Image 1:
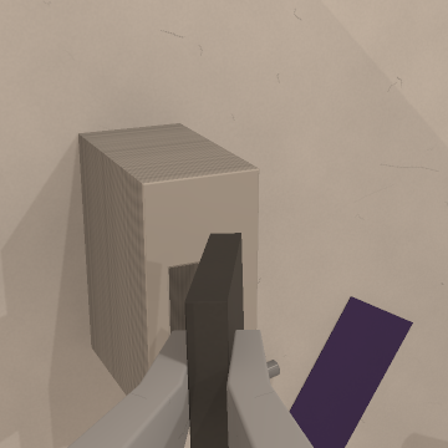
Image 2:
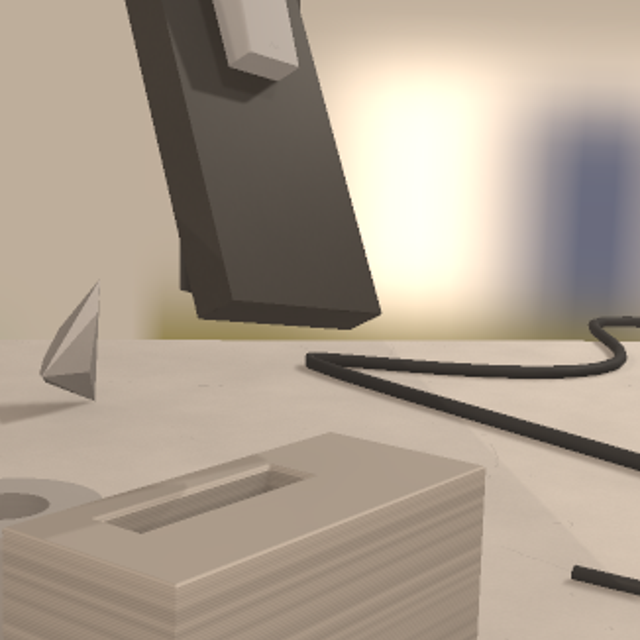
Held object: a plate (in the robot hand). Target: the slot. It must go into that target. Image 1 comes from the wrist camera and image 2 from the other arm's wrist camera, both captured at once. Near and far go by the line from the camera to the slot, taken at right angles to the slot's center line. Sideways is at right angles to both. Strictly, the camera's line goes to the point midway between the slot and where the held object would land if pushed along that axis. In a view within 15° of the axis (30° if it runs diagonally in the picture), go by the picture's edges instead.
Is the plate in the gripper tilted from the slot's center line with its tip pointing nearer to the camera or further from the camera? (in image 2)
nearer

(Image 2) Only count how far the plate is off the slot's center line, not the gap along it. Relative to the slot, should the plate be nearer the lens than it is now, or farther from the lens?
Nearer

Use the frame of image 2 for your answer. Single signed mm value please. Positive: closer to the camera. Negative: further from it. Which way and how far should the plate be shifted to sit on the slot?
11

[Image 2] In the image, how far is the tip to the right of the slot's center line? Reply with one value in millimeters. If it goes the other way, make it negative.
11

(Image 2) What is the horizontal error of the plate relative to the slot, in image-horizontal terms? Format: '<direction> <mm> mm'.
right 11 mm

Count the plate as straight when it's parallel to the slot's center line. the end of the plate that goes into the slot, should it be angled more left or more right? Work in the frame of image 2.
left

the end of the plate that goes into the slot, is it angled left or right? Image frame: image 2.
right
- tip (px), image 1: (228, 304)
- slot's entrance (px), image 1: (185, 328)
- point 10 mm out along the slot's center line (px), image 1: (202, 345)
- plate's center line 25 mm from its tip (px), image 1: (221, 339)
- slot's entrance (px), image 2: (211, 495)
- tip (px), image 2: (295, 317)
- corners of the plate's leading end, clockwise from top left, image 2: (198, 319), (233, 301), (382, 314), (348, 330)
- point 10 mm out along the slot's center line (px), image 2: (212, 421)
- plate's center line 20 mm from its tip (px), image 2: (262, 186)
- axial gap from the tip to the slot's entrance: 22 mm
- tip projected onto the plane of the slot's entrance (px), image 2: (291, 472)
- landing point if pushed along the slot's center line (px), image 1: (188, 268)

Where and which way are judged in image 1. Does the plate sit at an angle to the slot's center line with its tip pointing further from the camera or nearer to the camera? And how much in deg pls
26° further
